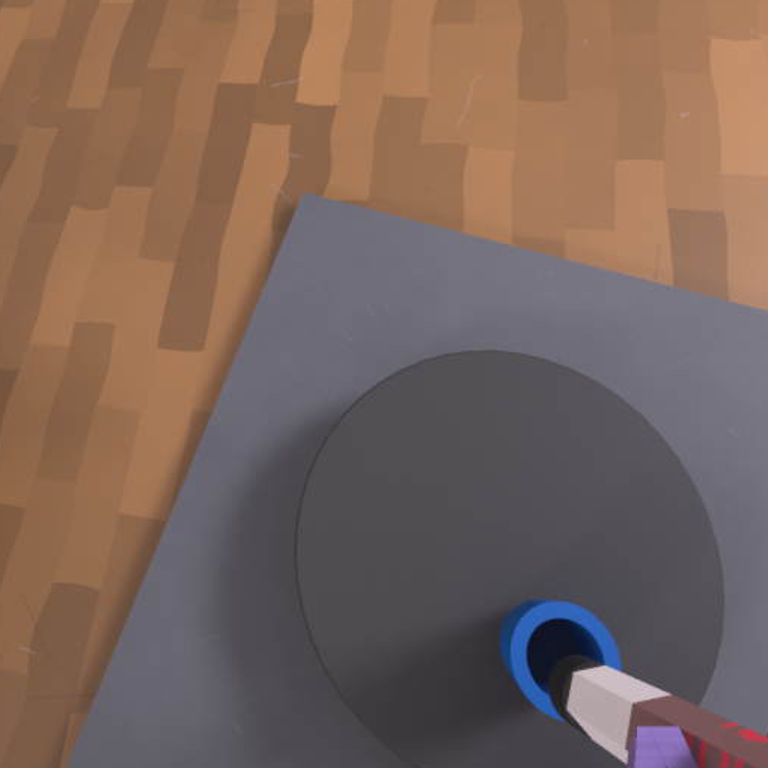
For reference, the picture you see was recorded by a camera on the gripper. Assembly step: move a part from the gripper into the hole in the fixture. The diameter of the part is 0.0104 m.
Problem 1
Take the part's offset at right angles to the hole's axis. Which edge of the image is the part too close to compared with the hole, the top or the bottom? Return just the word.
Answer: bottom
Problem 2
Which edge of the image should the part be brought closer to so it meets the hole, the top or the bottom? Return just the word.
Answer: top
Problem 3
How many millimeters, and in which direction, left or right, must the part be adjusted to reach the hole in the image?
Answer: 1 mm, right
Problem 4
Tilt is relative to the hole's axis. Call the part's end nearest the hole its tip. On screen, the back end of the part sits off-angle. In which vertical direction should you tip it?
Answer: Up
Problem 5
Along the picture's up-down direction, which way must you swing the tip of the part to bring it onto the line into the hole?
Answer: Downward
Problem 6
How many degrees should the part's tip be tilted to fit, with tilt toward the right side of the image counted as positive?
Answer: 10°
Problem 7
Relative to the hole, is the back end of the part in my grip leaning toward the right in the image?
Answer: Yes
